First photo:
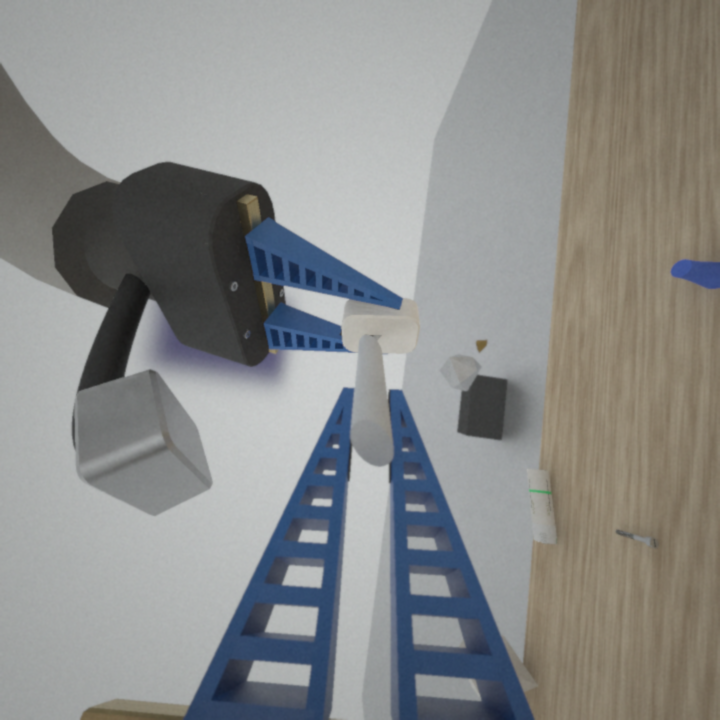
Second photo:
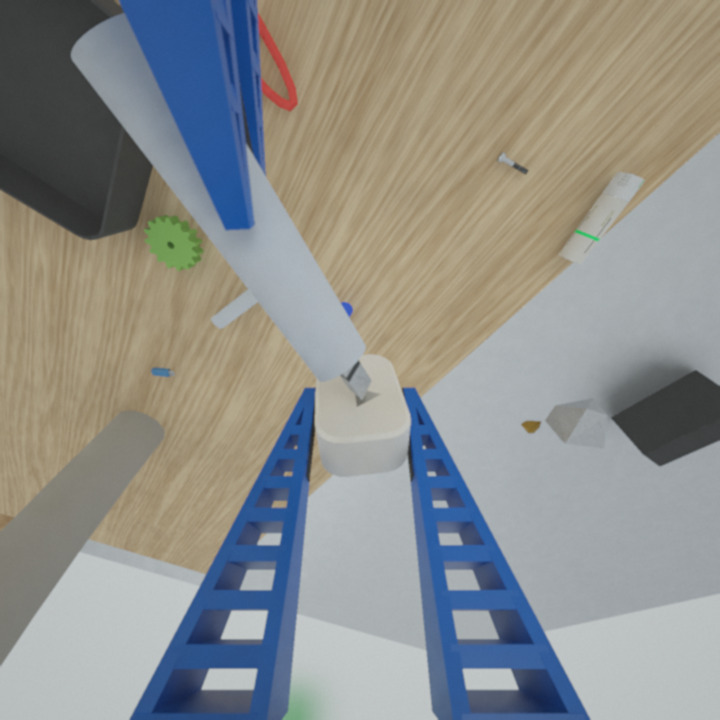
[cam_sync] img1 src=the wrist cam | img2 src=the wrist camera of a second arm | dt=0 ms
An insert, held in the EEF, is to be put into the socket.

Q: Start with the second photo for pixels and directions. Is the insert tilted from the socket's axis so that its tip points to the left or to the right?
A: Right
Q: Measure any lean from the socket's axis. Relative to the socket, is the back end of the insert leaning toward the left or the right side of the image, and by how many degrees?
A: Toward the left side, 25 degrees
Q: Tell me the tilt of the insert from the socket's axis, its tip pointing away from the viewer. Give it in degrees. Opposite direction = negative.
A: 1
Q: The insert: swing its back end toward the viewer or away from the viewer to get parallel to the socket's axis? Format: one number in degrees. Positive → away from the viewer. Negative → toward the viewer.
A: 1
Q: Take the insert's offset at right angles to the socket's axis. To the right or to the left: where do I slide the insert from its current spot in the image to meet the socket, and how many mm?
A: To the right, 0.7 mm
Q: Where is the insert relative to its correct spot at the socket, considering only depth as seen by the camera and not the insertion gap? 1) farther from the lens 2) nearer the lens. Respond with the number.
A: 2
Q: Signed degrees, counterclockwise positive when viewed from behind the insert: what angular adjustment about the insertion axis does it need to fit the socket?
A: -26
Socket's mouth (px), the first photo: (373, 338)
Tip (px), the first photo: (370, 341)
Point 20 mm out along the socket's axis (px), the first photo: (372, 366)
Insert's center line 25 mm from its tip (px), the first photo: (370, 360)
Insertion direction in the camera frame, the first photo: [0.06, -0.75, 0.66]
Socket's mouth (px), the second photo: (364, 395)
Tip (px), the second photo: (361, 391)
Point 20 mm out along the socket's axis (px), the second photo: (362, 340)
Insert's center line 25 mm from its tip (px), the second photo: (317, 326)
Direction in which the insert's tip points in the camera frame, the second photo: [0.45, 0.72, 0.52]
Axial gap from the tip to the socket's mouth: 3.2 mm
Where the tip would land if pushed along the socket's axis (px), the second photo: (361, 398)
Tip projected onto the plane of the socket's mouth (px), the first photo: (370, 337)
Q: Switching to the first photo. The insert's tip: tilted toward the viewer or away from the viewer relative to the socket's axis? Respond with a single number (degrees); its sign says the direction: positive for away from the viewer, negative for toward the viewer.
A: 25
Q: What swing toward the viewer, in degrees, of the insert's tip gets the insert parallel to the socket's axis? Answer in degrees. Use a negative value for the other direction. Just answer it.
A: 25
